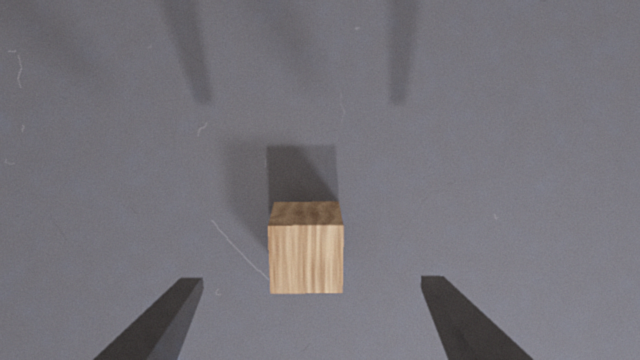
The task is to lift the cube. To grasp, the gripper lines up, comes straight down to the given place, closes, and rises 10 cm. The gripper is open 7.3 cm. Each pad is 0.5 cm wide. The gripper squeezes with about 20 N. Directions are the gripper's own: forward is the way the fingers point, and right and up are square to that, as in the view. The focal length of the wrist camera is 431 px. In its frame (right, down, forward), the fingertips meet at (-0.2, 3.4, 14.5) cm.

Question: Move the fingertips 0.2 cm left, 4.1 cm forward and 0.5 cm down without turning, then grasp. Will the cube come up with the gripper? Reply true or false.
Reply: true

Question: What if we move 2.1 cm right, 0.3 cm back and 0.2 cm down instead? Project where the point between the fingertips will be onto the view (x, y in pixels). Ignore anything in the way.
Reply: (377, 292)

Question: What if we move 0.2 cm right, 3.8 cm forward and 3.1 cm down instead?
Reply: (317, 302)

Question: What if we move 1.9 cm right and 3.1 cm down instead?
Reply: (365, 359)

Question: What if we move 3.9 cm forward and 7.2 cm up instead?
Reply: (311, 60)

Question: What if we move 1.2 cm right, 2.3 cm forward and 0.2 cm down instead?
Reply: (344, 256)

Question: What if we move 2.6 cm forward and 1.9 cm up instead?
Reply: (312, 202)

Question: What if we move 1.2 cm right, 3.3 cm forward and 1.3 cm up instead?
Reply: (342, 212)
